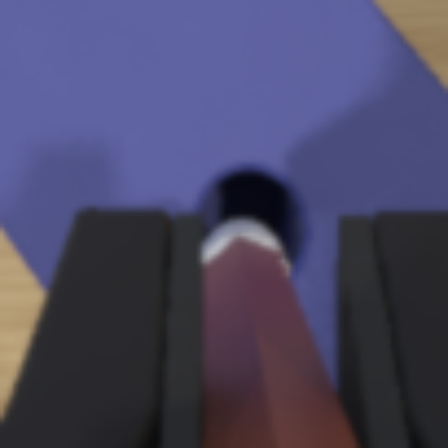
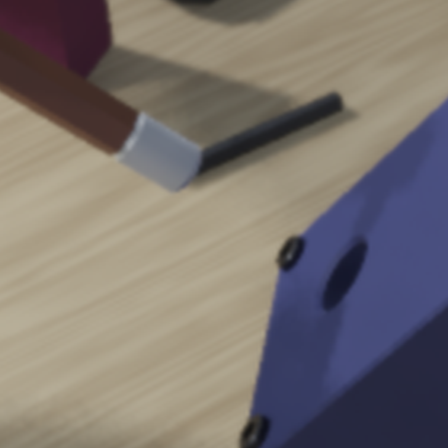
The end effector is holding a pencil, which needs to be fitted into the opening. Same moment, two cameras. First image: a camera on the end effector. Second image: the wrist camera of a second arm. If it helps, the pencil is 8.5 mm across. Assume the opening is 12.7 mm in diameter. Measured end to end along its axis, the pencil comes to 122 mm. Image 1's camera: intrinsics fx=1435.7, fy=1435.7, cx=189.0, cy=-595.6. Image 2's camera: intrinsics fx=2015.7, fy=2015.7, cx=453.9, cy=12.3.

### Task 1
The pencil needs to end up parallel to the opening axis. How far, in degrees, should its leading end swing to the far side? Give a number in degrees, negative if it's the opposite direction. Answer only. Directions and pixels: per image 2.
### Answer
0
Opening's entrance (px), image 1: (250, 230)
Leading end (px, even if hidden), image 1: (242, 268)
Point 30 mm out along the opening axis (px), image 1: (257, 263)
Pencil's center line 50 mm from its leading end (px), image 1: (260, 366)
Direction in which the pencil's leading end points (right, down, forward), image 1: [0.01, 0.41, 0.91]
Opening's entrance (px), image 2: (340, 274)
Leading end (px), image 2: (190, 172)
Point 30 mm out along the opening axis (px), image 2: (187, 182)
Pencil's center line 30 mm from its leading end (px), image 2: (26, 75)
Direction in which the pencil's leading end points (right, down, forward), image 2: [0.79, 0.52, 0.33]
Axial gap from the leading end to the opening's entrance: 0.030 m
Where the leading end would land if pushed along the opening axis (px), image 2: (344, 265)
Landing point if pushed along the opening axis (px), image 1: (237, 233)
